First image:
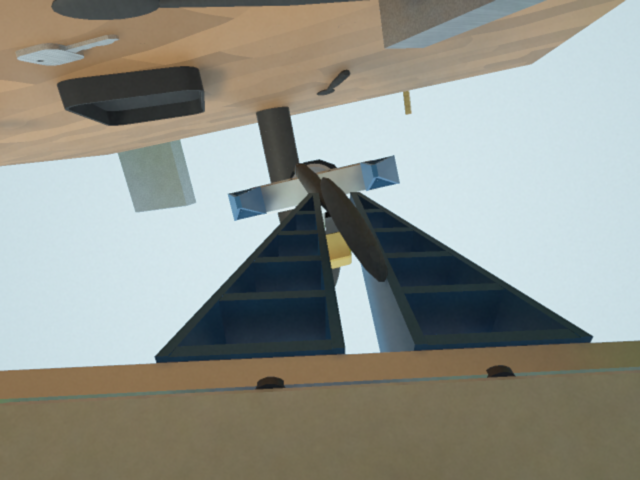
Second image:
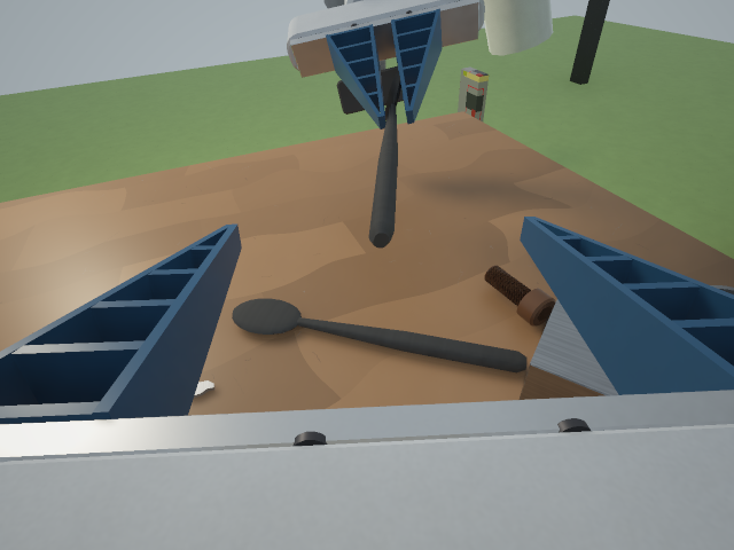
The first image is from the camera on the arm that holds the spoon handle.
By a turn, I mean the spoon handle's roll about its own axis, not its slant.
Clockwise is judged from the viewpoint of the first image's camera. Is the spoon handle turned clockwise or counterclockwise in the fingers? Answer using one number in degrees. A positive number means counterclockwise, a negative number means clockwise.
27
